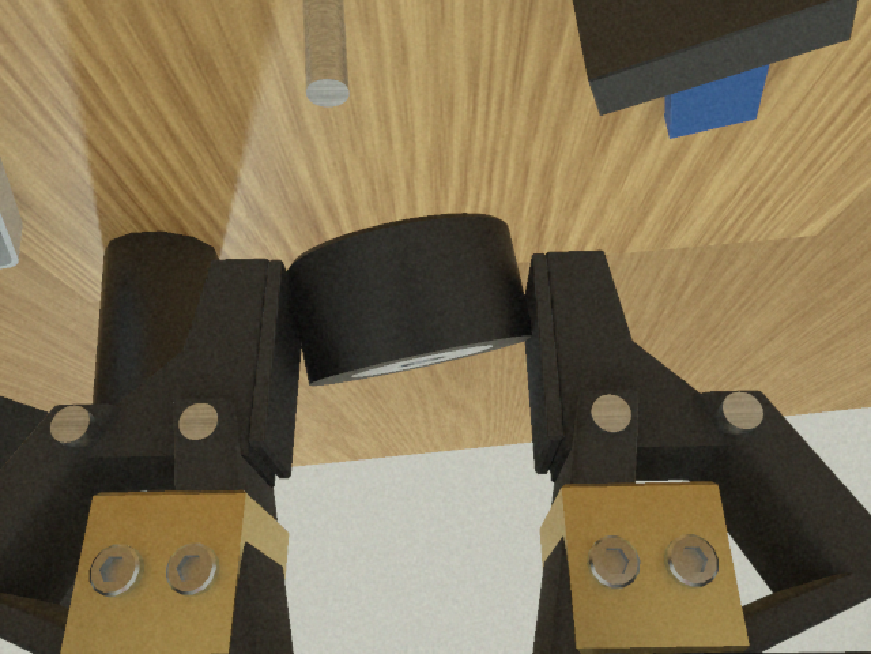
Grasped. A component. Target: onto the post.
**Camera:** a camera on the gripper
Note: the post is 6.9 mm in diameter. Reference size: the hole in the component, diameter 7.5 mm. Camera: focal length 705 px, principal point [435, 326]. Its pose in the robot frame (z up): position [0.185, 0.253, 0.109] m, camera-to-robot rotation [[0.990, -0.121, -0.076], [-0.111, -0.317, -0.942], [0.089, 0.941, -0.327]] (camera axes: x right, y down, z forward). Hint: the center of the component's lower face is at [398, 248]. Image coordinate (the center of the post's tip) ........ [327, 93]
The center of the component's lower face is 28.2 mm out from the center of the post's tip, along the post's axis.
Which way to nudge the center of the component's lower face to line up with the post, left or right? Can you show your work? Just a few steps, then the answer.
Leading end at [398, 248], post at [327, 93]
Gap along the axis ≈ 28.2 mm
Pushed straight on, it lands at [385, 88]
Its miss has a component of 57.8 px right
Scale that way ≈ 6.31 px/mm
Offset = 57.8 / 6.31 = 9.2 mm
Final answer: left
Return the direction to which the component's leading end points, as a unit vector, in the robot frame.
[-0.10, 0.24, -0.97]
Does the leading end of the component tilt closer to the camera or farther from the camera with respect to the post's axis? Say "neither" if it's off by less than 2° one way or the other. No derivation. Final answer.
closer
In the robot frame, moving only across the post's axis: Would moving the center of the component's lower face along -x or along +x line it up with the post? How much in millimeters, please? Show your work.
Move right ≈ -9.2 mm, along [0.98, -0.18, 0.00]
Move farther from the camera ≈ 0.8 mm, along [-0.18, -0.98, 0.00]
x: -9.2 × 0.98 + 0.8 × -0.18 = -9.2 mm
Final answer: -x, 9.2 mm
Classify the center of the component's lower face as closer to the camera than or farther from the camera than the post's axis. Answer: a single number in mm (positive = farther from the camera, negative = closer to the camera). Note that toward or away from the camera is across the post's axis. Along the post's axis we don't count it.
-0.8
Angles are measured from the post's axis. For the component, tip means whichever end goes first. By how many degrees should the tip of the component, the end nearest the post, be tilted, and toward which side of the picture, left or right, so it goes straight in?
8° to the right
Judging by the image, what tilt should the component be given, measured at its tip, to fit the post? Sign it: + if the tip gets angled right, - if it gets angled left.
8°
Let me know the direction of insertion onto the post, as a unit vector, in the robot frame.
[0.00, 0.00, -1.00]
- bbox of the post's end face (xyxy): [305, 79, 349, 106]
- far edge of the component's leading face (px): [392, 271]
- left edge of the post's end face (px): [306, 94]
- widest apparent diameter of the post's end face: 43 px
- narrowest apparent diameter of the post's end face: 28 px
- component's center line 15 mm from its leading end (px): [419, 348]
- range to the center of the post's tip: 11.9 cm
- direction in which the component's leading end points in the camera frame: [-0.21, -0.97, 0.10]
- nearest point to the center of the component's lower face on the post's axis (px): [335, 254]
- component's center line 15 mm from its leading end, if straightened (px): [405, 346]
